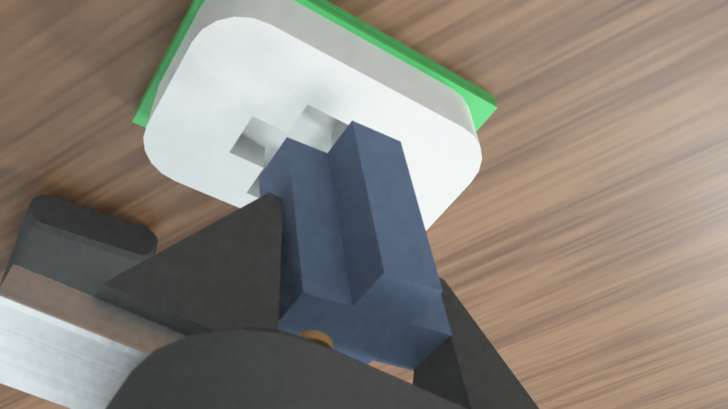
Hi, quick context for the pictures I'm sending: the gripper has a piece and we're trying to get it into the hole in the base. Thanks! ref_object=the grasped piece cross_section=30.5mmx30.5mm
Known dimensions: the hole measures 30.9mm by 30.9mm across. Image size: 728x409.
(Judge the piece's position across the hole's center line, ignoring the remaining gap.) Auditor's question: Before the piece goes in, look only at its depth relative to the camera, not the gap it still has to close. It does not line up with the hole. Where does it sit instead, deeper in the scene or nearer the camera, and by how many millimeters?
Nearer the camera, 12.5 mm

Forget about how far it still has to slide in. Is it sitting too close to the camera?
Yes

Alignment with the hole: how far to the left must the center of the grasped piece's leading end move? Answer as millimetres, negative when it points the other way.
8.8

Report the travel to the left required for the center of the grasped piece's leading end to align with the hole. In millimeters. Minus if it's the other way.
8.8

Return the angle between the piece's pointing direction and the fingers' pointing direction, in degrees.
11

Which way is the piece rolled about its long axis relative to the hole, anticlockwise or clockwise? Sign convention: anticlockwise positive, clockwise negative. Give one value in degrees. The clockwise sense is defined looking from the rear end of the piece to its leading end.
0

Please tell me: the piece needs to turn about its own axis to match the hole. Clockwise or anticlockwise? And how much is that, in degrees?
0°

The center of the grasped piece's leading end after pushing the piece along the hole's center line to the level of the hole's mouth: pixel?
[334, 118]

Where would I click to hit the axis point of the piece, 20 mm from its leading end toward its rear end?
[348, 252]

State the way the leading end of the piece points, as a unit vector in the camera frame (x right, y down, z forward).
[-0.14, -0.69, 0.71]

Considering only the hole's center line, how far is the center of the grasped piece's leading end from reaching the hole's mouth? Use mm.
23.6 mm

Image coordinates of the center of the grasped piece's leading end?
[336, 182]

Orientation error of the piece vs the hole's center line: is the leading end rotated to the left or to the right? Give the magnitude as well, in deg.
5° left

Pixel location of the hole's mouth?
[297, 160]

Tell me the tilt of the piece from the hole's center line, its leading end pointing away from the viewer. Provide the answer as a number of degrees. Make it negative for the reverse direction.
-3

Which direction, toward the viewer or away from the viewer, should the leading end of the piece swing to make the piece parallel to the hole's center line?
Away
